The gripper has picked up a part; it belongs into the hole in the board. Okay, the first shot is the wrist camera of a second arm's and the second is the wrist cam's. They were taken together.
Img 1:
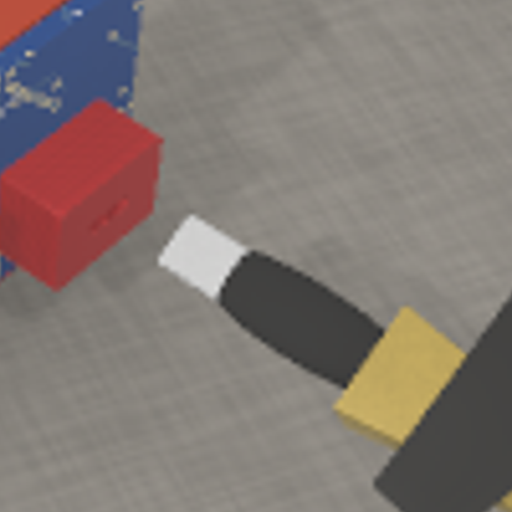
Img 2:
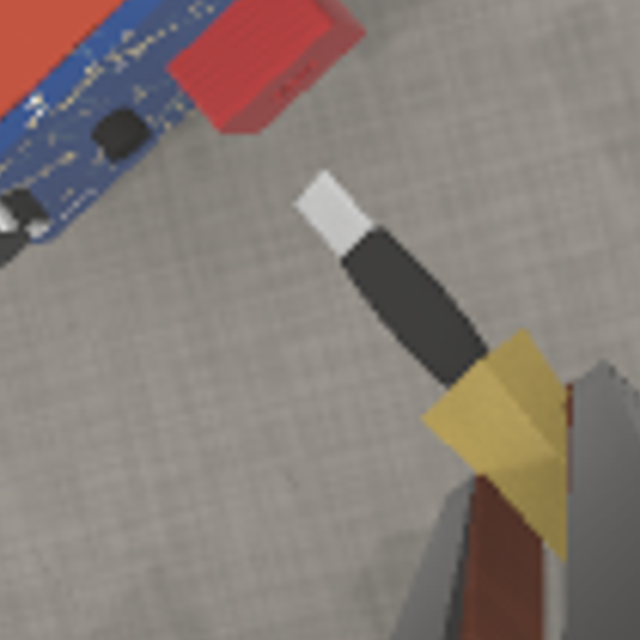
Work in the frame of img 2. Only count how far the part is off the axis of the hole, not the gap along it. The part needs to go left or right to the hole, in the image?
Right

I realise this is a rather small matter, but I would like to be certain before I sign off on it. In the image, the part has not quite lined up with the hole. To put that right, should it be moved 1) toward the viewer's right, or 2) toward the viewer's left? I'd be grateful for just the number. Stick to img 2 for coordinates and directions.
1

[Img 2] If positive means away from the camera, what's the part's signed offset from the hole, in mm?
-6.7 mm
